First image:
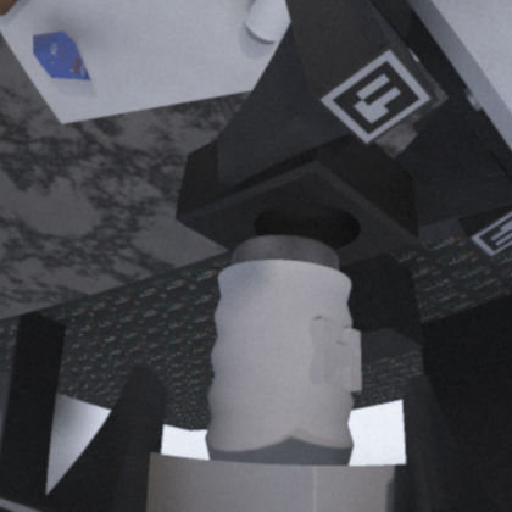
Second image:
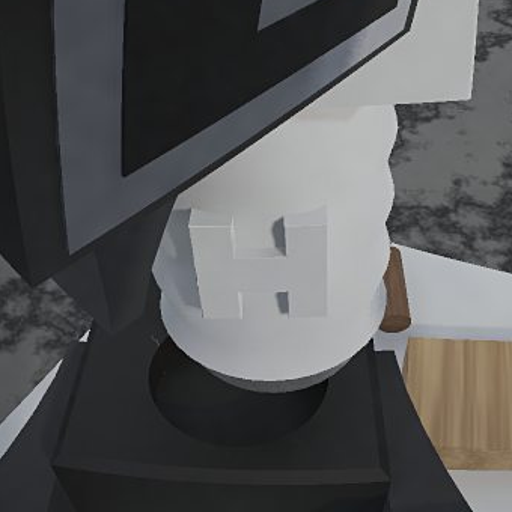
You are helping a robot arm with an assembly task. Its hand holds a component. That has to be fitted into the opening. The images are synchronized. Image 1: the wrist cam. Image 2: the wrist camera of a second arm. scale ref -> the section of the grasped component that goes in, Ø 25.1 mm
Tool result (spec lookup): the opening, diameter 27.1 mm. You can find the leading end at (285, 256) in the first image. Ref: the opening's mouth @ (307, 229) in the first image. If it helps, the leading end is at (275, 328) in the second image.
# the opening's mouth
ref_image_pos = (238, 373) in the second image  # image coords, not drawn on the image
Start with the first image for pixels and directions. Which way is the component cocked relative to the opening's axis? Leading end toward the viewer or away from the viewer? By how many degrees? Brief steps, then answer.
If it were straight, the component would be seen about 65° from end-on
It's seen about 67° from end-on
Its back end leans 67 - 65 = 2° away from the viewer, so its leading end points toward the viewer
Answer: Toward, 2°
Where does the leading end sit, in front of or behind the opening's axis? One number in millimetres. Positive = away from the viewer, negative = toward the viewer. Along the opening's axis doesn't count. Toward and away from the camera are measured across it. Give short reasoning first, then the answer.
The first image: leading end at (285, 256), opening at (307, 229)
The second image: leading end at (275, 328), opening at (238, 373)
Let g be the gap along the axis, d the offset away from the first image's camera, and s the offset to the right in the first image
s ≈ -5.0 mm
In the first image it looks 6.6 mm out along the axis: 0.88 g + 0.47 d + 0.01 s = 6.6
In the second image it looks 5.8 mm across the axis (right is positive): -0.69 d - 0.73 s = 5.8
Solving: g = 9.2 mm, d = -3.1 mm
Answer: -3.1
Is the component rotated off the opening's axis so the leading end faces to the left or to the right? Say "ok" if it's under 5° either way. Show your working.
Leading end at (285, 256)
50 mm back along its center line: (279, 468)
If it were straight, that would be at (278, 467)
The difference has a component of 0.5 px to the right
At about 4.97 px/mm, that's 0.5 / 4.97 = 0.1 mm
Its back end leans asin(0.1 / 50) = 0° that way
Answer: ok
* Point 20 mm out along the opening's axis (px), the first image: (305, 303)
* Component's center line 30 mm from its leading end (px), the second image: (264, 159)
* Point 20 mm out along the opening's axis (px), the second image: (231, 286)
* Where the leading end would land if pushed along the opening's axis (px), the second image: (275, 365)
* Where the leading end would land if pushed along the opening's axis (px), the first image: (287, 222)
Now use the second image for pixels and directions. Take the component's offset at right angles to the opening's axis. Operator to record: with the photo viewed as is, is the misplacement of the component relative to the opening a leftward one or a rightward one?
Rightward
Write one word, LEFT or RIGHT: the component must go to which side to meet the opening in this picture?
LEFT
